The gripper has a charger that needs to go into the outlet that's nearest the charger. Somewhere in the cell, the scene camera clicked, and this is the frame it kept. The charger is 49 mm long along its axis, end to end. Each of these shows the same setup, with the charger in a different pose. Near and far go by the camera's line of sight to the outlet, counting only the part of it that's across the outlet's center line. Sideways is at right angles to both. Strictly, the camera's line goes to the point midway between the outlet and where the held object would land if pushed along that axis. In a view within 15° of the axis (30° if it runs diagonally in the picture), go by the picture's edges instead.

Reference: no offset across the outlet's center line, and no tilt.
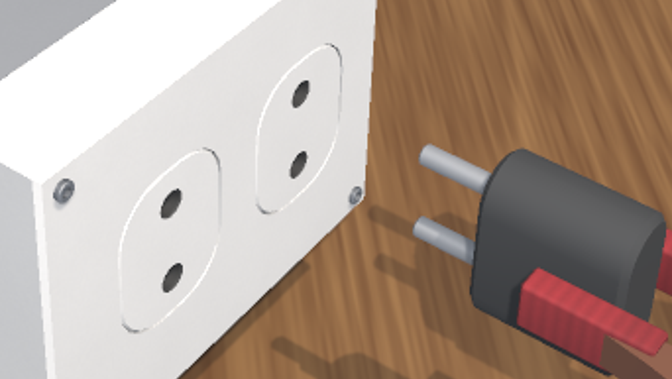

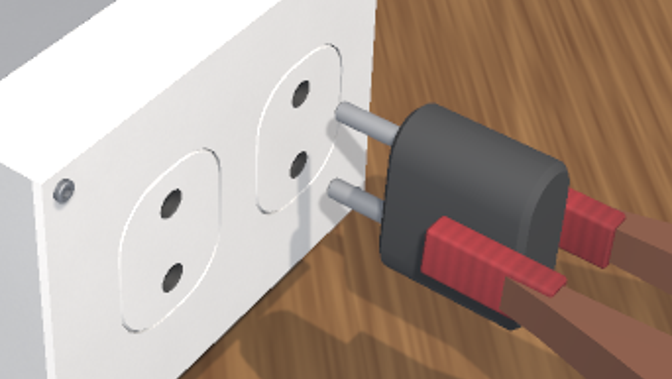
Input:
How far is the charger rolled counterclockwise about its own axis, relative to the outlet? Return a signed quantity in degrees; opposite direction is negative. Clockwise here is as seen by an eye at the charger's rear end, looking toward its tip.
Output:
-6.2
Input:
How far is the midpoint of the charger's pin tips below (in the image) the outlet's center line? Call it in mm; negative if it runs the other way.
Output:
0.2
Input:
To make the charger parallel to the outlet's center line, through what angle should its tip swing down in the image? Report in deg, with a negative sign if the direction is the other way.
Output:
-0.2
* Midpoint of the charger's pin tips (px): (335, 148)
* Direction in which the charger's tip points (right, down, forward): [-0.82, -0.32, 0.48]
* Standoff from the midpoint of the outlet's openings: 9.3 mm

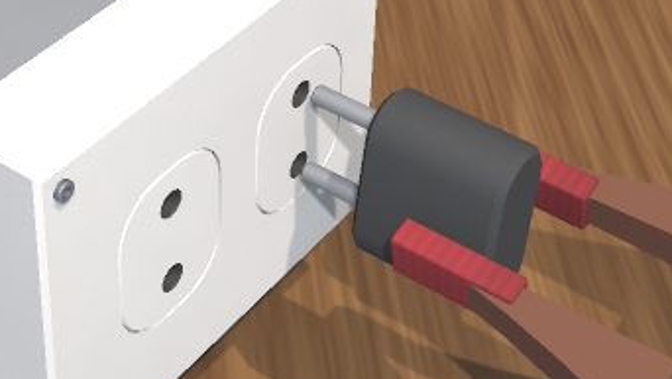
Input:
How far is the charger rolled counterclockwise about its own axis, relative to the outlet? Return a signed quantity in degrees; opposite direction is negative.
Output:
-8.3
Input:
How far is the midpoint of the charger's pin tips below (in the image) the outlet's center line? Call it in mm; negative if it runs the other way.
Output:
-0.6
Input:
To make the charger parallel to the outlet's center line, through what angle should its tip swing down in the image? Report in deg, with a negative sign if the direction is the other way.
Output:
0.0
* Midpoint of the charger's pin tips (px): (310, 132)
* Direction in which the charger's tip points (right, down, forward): [-0.83, -0.34, 0.45]
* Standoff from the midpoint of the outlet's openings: 1.4 mm

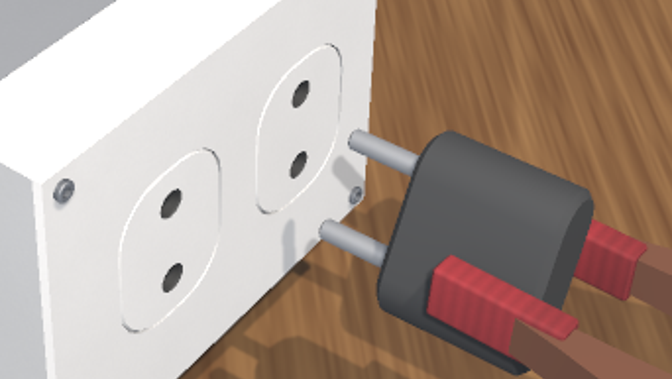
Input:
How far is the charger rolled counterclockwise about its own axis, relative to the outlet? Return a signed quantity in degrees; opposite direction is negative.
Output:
-30.1
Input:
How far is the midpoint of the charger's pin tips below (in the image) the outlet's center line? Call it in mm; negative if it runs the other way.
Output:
6.0
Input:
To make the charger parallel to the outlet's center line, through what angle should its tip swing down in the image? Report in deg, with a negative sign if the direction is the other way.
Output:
-1.7
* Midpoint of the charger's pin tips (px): (338, 183)
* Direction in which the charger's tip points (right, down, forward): [-0.85, -0.32, 0.43]
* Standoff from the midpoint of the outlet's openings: 16.6 mm

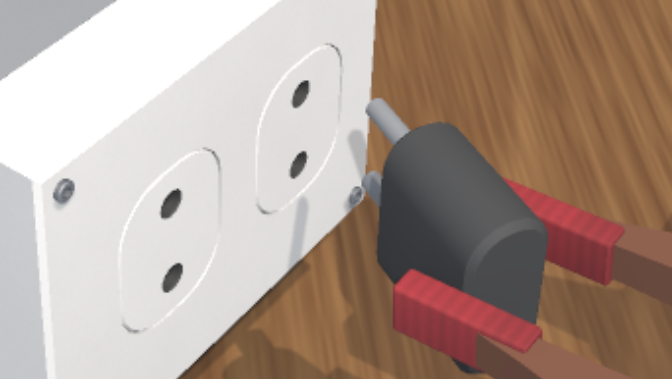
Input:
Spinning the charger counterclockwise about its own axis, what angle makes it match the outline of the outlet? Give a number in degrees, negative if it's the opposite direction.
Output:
0.0
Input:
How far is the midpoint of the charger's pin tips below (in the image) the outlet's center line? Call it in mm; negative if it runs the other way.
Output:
-4.1
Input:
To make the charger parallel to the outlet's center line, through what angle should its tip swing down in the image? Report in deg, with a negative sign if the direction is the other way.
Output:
18.3
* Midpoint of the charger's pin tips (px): (371, 142)
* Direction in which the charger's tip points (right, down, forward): [-0.50, -0.49, 0.72]
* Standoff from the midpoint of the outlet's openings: 17.6 mm

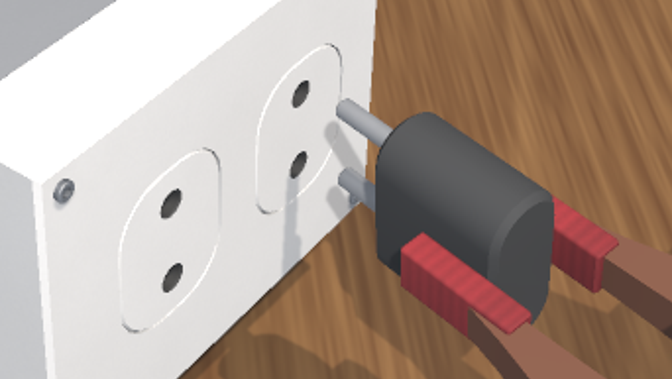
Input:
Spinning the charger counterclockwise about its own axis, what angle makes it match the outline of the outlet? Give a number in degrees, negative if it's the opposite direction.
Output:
-4.8
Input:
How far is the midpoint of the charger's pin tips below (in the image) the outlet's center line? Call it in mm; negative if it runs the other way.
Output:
-1.8
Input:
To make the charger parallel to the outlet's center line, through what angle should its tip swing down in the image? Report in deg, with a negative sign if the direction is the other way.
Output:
8.4
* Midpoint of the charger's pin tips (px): (342, 141)
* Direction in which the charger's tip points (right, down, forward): [-0.70, -0.42, 0.58]
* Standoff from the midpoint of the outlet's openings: 12.5 mm

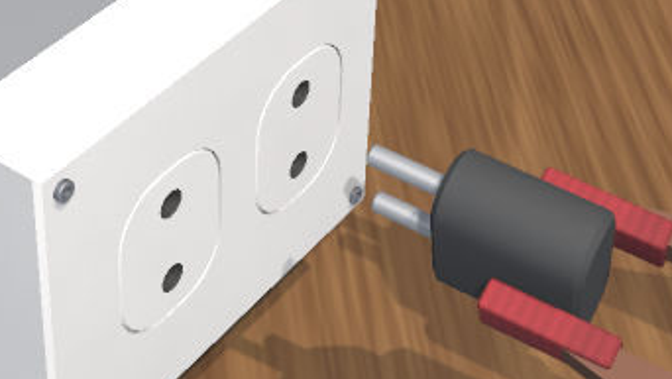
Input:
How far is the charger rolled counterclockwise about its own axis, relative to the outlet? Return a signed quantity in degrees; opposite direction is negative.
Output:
19.3
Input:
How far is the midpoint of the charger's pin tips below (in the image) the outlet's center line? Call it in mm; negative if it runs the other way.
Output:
2.0
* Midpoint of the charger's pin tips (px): (372, 177)
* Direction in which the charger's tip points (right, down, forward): [-0.88, -0.35, 0.33]
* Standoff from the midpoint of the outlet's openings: 20.1 mm

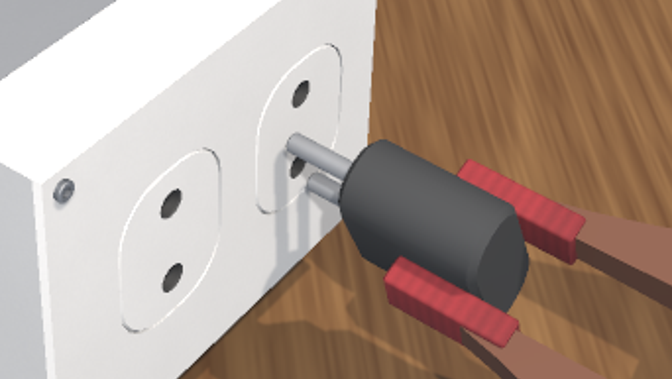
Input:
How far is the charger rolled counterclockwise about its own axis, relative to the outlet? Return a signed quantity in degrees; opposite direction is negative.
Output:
27.0
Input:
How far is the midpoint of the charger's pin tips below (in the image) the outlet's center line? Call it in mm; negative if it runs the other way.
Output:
5.5
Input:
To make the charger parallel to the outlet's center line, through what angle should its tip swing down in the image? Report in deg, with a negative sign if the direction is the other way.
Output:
1.3
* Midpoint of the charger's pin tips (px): (301, 161)
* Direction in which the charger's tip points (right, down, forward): [-0.82, -0.37, 0.43]
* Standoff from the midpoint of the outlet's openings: 2.5 mm
